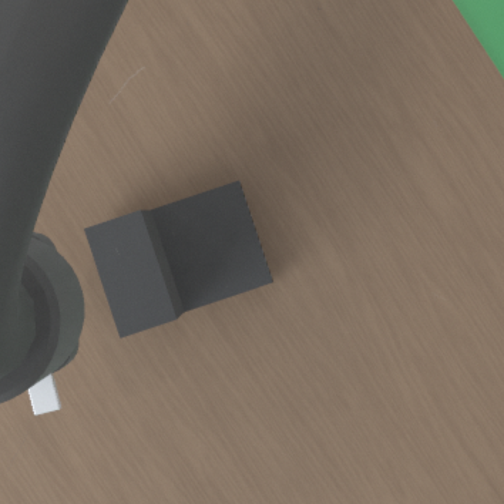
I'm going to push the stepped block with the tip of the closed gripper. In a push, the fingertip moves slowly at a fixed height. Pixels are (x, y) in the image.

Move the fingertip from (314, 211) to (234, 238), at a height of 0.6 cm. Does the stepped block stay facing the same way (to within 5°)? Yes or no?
Yes

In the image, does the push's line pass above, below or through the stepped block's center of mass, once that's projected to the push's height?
Through it

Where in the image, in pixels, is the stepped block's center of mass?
(155, 265)

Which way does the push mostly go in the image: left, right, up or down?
left
